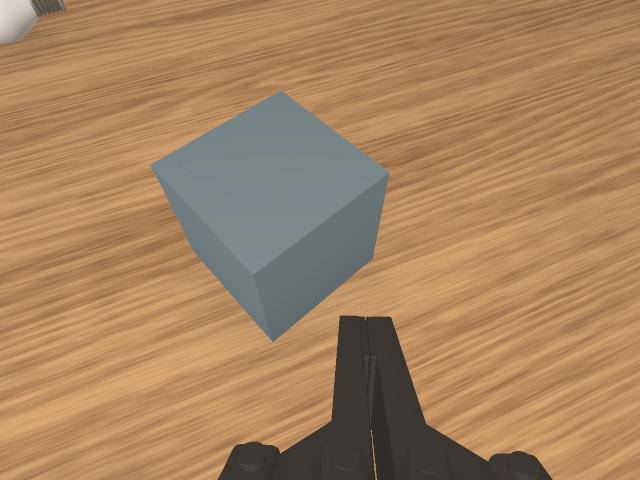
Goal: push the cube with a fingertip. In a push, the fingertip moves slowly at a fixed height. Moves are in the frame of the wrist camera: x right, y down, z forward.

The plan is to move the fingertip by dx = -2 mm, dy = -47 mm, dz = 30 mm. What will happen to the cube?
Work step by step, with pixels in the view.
The push goes from [363, 350] to [347, 192].
In the view, it goes mostly up.
The center of mass is at [276, 218]. Projected to the push's height, it's at [271, 183].
The push's line passes right of the center of mass.
Pushing up, right of the center of mass, turns it counterclockwise.
Answer: It slides, and turns counterclockwise by about 25° (seen from above).
